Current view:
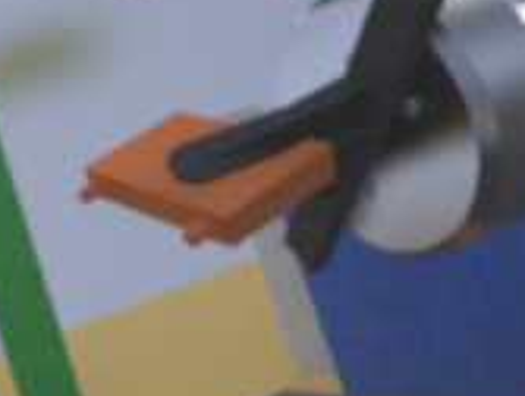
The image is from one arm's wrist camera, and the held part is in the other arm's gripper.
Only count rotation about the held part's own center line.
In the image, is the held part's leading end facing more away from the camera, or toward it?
toward
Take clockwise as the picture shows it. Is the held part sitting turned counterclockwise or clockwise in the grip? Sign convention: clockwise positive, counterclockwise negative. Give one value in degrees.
-23.6
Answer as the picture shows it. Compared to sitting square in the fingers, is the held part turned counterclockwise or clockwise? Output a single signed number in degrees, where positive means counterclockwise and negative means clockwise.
23.6
